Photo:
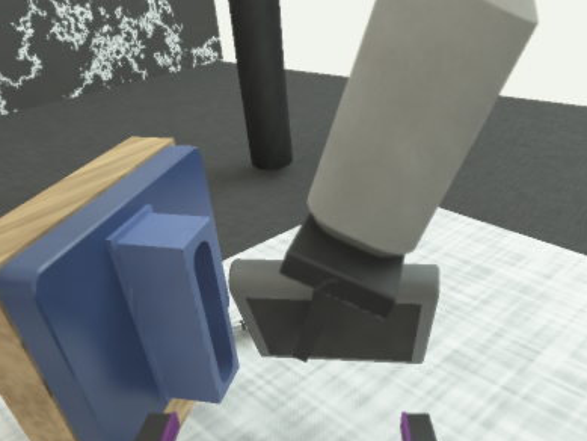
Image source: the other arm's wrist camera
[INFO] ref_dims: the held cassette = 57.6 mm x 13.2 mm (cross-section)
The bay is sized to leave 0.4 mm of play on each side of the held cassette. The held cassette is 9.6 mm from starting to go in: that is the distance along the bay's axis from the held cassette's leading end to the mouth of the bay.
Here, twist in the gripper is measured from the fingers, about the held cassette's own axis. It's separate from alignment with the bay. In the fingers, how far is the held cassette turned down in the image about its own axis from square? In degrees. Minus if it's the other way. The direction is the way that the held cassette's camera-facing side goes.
25

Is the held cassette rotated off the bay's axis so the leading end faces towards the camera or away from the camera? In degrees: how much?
towards, 5°

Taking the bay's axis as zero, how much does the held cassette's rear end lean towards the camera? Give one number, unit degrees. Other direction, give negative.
-5

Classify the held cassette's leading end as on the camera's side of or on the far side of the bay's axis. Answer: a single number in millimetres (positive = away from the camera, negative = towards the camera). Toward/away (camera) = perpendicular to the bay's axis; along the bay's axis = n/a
8

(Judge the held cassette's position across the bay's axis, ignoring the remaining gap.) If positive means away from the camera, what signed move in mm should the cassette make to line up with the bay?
-8 mm

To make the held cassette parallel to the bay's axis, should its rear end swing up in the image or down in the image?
down

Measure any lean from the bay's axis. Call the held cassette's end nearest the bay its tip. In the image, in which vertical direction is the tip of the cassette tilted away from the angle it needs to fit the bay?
Down

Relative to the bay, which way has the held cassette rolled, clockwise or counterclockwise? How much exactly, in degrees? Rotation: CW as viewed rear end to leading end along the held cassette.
counterclockwise, 25°

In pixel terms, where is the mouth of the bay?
(215, 317)

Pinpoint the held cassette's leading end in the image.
(248, 313)

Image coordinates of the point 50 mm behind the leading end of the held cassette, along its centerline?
(381, 318)

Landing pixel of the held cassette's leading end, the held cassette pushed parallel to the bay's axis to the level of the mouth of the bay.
(224, 310)
